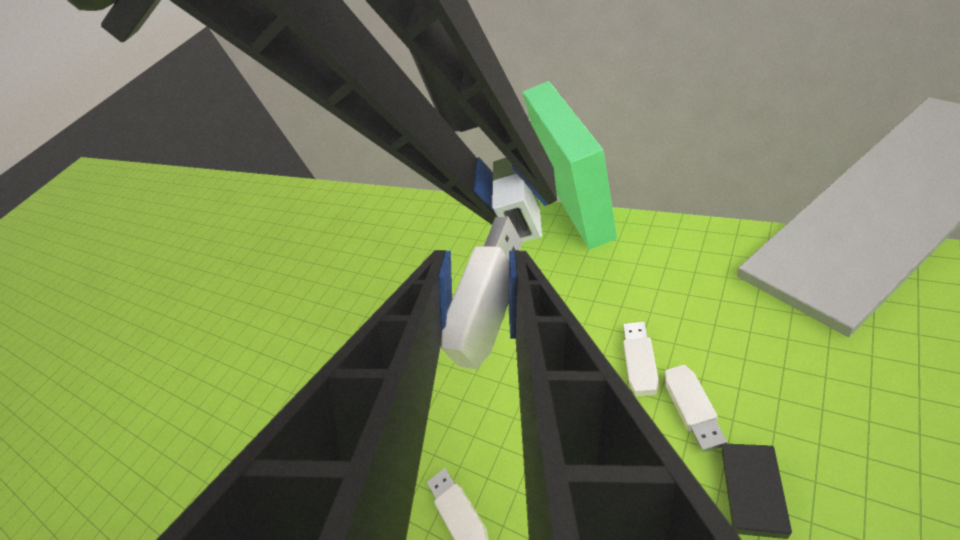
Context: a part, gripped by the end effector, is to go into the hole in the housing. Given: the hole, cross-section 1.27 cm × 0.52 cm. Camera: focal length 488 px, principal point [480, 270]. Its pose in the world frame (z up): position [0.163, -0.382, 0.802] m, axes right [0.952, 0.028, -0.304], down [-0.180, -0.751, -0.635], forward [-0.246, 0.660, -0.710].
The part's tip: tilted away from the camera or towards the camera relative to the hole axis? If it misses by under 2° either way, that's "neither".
Towards

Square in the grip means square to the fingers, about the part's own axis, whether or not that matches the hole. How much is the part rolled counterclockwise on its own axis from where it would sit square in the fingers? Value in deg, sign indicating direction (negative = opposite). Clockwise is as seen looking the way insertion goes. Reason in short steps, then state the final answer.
Across its tip, its midline runs from [502, 229] to [515, 229]
Square in the fingers, that would run from [502, 227] to [516, 231]
So it's rolled about 24° counterclockwise
So: 24

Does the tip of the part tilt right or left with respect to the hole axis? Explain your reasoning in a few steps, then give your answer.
Tip at [509, 229]
30 mm back along its center line: [476, 314]
If it were straight, that would be at [511, 311]
The difference has a component of 35.5 px left
At about 3.76 px/mm, that's 35.5 / 3.76 = 9.4 mm
Its rear end leans asin(9.4 / 30) = 18° that way, so its tip points right
So: Right

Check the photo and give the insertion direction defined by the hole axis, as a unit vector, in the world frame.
[0.00, 1.00, 0.02]

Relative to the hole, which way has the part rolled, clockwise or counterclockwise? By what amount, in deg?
Counterclockwise, 1°

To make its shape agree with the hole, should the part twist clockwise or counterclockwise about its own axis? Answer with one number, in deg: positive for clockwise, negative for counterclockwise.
1

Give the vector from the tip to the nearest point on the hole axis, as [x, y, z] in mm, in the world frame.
[1.9, 0.1, -4.1]

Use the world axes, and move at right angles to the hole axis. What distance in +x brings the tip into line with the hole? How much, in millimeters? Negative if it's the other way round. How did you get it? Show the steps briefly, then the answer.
Move right ≈ 2.8 mm, along [0.97, 0.00, -0.23]
Move away from the camera ≈ 3.6 mm, along [-0.23, 0.02, -0.97]
x: 2.8 × 0.97 + 3.6 × -0.23 = 1.9 mm
So: 1.9

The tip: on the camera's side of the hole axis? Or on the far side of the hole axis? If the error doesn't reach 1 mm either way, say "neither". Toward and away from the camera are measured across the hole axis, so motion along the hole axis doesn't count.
Camera's side

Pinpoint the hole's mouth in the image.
[518, 223]

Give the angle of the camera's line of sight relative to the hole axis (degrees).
44°

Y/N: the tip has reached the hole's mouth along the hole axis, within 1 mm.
No

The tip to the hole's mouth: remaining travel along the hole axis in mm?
6.1 mm

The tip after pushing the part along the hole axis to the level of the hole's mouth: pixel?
[508, 215]
